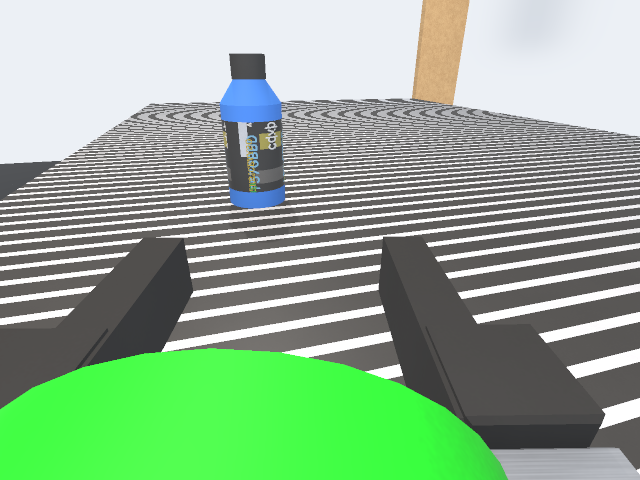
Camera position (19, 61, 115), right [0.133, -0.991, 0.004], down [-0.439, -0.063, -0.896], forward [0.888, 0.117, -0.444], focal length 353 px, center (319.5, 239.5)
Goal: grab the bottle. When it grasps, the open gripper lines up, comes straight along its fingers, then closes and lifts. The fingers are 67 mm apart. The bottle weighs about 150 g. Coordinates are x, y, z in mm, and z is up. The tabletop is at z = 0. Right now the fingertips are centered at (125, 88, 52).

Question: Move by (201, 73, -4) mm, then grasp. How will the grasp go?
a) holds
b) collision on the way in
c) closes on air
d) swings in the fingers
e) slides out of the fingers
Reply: a

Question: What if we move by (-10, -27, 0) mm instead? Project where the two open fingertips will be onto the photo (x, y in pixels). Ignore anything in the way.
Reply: (257, 285) and (467, 283)

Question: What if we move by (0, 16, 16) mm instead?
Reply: (137, 217) and (336, 217)

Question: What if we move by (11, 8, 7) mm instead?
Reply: (180, 231) and (359, 231)

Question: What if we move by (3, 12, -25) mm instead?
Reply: (174, 312) and (343, 311)
